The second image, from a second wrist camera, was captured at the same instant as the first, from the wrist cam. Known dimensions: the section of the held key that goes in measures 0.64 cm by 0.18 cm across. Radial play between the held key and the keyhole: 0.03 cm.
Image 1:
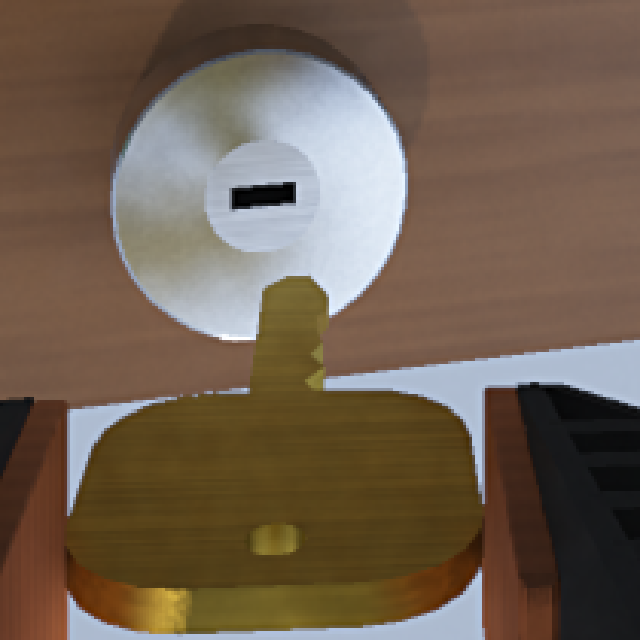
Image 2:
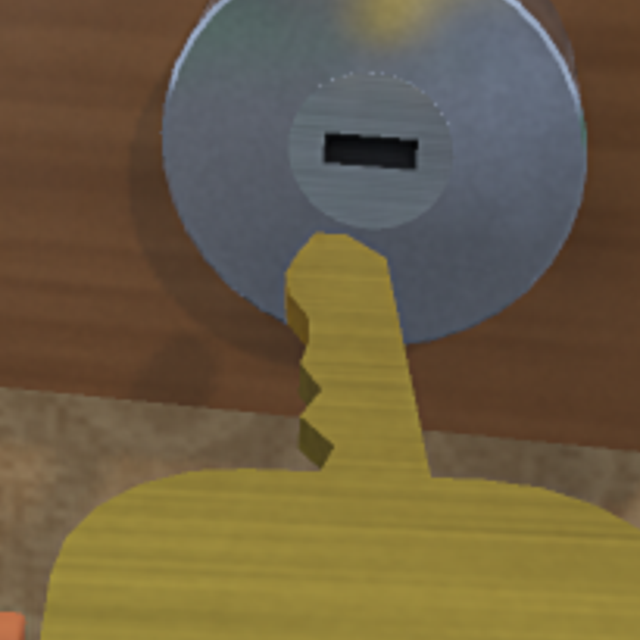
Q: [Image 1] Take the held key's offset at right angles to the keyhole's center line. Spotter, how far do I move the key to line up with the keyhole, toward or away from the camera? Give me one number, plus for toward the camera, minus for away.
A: +2.3 mm

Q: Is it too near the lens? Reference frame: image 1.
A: No

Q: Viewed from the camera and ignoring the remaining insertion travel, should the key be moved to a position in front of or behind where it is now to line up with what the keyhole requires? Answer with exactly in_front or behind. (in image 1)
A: in_front

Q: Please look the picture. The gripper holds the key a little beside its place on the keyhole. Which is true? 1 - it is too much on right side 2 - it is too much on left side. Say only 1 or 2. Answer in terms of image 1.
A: 1

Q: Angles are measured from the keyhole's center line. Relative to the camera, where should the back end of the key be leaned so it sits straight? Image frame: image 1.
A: Away from the camera

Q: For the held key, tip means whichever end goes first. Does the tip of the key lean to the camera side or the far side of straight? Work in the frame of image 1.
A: It leans to the far side, by 3°.

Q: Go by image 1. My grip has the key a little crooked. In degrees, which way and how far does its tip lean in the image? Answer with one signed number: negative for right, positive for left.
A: -8°
